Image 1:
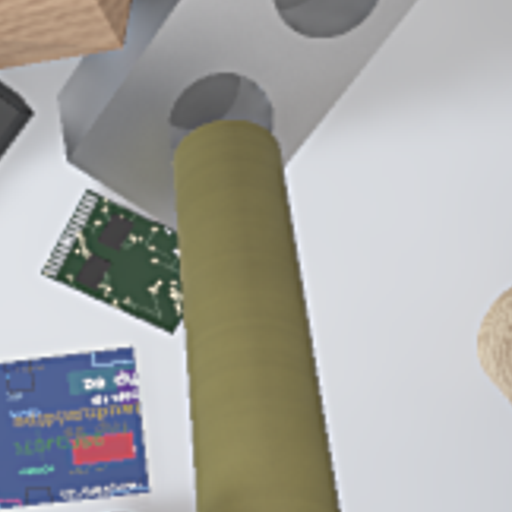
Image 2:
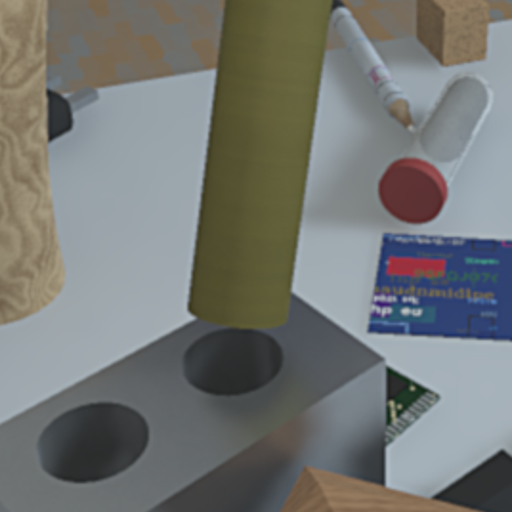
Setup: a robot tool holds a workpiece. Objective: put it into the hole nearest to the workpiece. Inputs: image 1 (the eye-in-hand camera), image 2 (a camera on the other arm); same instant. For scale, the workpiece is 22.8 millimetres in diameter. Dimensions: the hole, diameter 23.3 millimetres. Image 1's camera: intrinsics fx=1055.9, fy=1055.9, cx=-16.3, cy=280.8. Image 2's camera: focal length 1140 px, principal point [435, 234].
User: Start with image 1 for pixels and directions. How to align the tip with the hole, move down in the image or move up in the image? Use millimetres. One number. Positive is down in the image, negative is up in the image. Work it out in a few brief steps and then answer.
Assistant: Tip at [226, 159], hole at [221, 124]
Gap along the axis ≈ 9.8 mm
Pushed straight in, it lands at [218, 147]
Its miss has a component of 22.5 px down in the image
Scale that way ≈ 4.38 px/mm
Offset = 22.5 / 4.38 = 5.1 mm
Final answer: -5.1

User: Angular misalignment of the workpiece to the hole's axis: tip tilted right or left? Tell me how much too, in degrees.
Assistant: right, 2°

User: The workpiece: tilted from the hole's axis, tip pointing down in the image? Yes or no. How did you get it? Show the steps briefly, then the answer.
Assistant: Tip at [226, 159]
50 mm back along its center line: [248, 345]
If it were straight, that would be at [279, 243]
The difference has a component of 114.2 px down in the image
At about 5.15 px/mm, that's 114.2 / 5.15 = 22.2 mm
Its back end leans asin(22.2 / 50) = 26° that way, so its tip points up in the image
Final answer: no

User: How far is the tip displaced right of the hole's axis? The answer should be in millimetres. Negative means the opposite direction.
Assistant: -0.1

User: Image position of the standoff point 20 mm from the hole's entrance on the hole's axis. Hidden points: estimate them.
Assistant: [238, 149]

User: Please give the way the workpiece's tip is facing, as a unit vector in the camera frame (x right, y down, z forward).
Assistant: [0.07, -0.76, 0.65]

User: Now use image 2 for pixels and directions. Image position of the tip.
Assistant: [237, 313]

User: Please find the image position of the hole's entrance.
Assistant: [232, 360]

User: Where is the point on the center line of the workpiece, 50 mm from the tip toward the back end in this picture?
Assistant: [266, 96]

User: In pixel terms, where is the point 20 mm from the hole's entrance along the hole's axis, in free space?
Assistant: [225, 292]

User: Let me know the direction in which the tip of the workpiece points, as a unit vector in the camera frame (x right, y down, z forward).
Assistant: [-0.16, 0.97, 0.18]

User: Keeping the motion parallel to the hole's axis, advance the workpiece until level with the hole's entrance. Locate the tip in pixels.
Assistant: [240, 346]

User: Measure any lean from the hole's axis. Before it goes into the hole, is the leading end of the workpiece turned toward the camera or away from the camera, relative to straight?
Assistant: toward

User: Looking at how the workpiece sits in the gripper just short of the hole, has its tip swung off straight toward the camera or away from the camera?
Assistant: Its tip has swung 23° toward the camera.

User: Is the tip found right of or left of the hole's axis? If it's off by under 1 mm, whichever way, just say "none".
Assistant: right

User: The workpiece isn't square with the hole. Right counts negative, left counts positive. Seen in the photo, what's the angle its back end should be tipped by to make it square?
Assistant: 13°

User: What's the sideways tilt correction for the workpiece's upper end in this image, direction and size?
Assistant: Left, 13°
